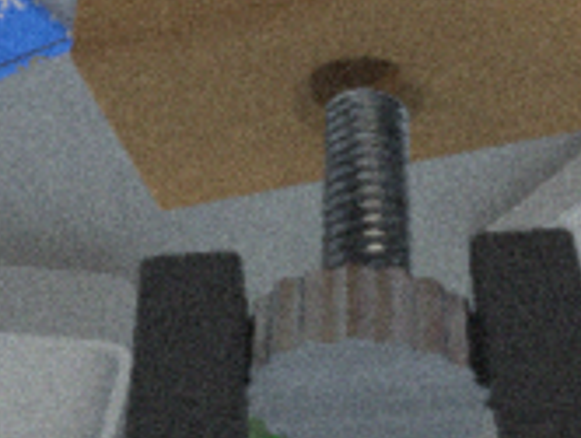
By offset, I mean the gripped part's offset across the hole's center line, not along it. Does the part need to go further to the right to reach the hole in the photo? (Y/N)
N

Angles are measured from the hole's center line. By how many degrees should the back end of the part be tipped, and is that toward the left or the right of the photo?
5.5°, toward the right.

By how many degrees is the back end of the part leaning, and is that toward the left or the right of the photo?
5.5°, toward the left.
